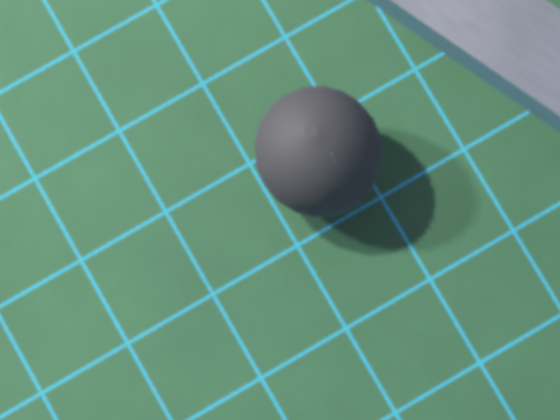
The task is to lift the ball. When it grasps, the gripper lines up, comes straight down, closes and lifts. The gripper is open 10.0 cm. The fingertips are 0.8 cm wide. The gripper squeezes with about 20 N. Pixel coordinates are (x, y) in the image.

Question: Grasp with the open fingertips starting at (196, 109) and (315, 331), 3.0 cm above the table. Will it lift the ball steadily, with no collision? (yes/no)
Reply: no
